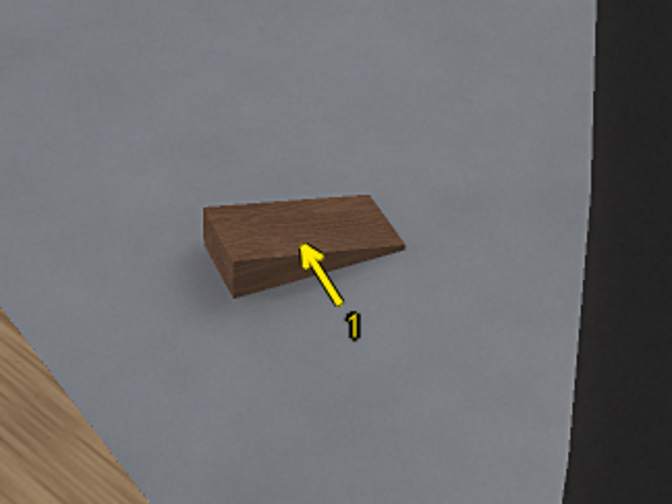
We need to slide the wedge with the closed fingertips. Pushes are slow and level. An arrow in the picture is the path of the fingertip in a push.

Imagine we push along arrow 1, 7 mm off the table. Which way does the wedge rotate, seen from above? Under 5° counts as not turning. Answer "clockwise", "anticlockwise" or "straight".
anticlockwise
